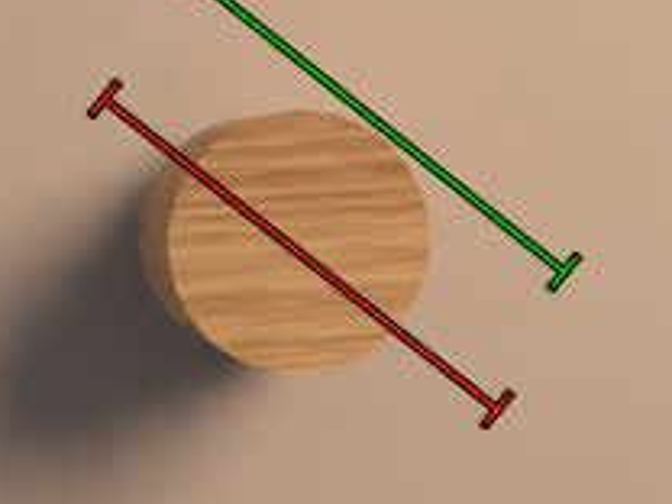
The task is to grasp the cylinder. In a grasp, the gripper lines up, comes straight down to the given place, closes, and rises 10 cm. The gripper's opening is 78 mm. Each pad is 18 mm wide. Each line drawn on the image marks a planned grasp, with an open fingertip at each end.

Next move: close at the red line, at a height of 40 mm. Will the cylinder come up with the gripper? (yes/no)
no
